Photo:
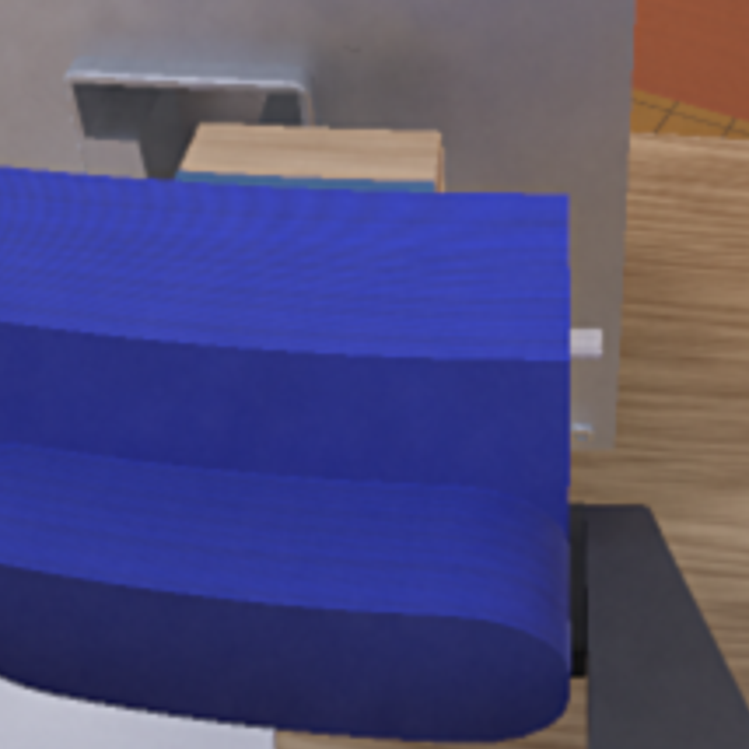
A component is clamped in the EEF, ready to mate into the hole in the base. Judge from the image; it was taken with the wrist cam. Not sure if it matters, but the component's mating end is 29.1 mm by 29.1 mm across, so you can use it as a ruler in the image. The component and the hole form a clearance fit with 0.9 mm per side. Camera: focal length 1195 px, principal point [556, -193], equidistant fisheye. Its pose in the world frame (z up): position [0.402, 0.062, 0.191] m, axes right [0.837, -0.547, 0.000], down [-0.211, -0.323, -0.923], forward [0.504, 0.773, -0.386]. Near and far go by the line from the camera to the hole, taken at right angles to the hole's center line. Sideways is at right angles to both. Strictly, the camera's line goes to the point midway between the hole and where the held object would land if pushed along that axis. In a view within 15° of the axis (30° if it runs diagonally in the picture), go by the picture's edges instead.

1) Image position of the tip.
[331, 218]
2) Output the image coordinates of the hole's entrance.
[200, 180]
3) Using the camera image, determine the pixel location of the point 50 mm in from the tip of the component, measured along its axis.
[253, 537]
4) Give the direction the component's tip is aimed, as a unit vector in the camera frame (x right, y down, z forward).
[0.00, -0.33, 0.95]
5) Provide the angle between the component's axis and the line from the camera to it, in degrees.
40 degrees
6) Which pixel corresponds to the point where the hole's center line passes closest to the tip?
[184, 221]
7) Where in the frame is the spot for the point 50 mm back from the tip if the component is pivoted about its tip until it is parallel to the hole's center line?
[259, 556]
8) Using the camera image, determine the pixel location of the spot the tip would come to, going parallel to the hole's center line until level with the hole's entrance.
[341, 175]
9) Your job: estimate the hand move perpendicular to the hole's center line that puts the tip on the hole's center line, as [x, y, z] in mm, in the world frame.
[-16.4, 10.7, -2.0]
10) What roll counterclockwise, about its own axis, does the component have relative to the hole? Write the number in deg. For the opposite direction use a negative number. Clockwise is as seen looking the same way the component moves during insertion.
0
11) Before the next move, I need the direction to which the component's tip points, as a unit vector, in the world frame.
[0.54, 0.84, -0.06]
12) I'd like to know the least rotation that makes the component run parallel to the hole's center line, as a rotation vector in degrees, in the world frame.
[3, -2, 0]
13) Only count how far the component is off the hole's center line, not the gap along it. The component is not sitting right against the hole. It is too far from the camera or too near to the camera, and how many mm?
Too near to the camera, by 8.7 mm.
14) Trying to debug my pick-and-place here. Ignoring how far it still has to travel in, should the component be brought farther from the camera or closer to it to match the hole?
Farther
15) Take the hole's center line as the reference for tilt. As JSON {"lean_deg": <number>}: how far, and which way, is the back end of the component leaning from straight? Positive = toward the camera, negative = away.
{"lean_deg": 4}
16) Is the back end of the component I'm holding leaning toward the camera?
Yes.
